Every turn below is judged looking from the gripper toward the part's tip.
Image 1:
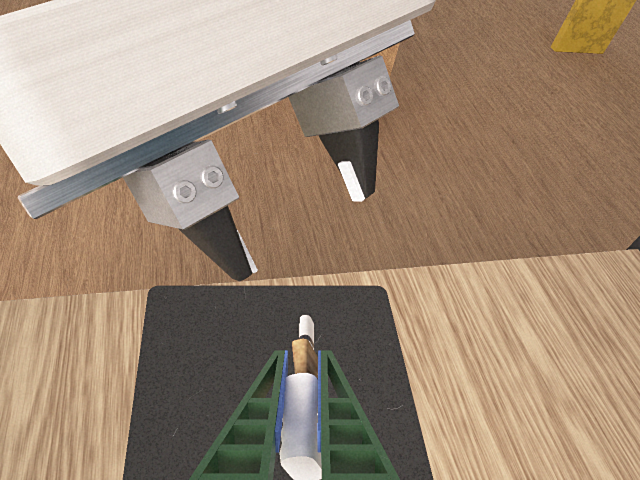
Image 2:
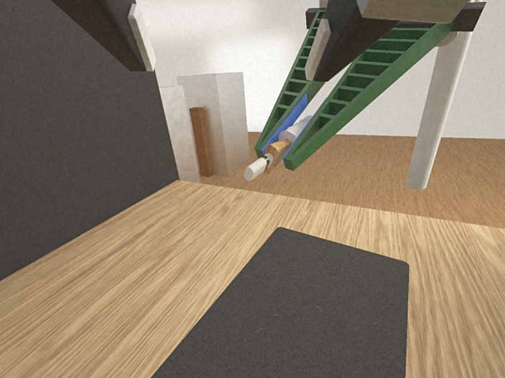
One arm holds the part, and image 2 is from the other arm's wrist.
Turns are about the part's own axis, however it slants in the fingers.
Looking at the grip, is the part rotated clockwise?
No
